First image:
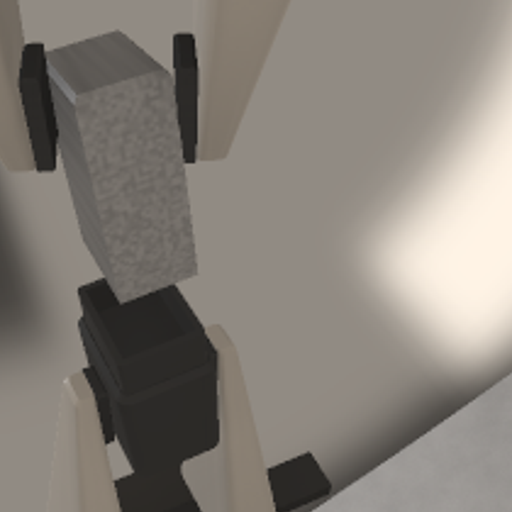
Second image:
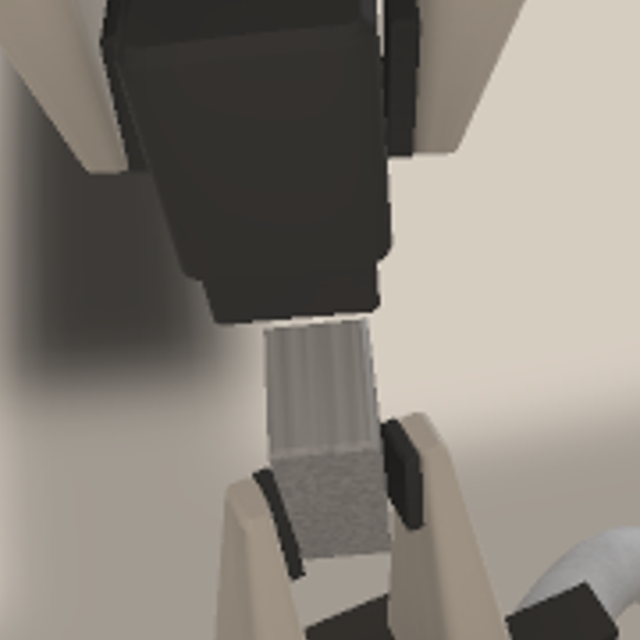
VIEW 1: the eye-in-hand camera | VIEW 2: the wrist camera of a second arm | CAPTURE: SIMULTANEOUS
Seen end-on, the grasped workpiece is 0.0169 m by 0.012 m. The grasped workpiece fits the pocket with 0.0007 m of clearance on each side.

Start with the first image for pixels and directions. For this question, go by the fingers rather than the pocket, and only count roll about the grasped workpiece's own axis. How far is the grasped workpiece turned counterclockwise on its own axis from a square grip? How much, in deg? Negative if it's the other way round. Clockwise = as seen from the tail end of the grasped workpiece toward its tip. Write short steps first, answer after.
Across its tip, its midline runs from [106, 272] to [170, 247]
Square in the fingers, that would run from [104, 264] to [173, 255]
So it's rolled about 21° counterclockwise
So: 21
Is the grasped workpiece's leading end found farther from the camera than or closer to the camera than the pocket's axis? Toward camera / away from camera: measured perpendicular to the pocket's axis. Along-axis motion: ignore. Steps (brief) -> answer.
The first image: tip at [138, 259], pocket at [138, 309]
The second image: tip at [318, 383], pocket at [294, 236]
Let g be the gap along the axis, d the offset away from the first image's camera, and s the offset to the right in the first image
s ≈ 1.3 mm
In the first image it looks 7.4 mm out along the axis: 0.69 g + 0.73 d - 0.01 s = 7.4
In the second image it looks 16.6 mm out along the axis: 0.66 g - 0.74 d + 0.13 s = 16.6
Solving: g = 17.6 mm, d = -6.5 mm
So: Closer
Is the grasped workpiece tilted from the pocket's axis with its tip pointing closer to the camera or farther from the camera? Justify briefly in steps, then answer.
If it were straight, the grasped workpiece would be seen about 47° from end-on
It's seen about 50° from end-on
Its tail end leans 50 - 47 = 3° farther from the camera, so its tip points closer to the camera
So: Closer
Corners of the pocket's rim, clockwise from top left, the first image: [85, 290], [153, 264], [196, 330], [123, 359]
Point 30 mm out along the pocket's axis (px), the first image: [115, 170]
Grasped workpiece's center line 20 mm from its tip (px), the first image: [116, 147]
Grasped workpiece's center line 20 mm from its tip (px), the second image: [335, 460]
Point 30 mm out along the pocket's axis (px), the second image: [321, 393]
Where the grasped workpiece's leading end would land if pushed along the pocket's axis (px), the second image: [301, 286]
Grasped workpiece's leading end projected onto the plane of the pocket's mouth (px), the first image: [150, 335]
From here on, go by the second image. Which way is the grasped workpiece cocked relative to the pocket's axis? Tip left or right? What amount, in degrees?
1 degree left
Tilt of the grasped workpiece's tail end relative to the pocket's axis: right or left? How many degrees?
1 degree right
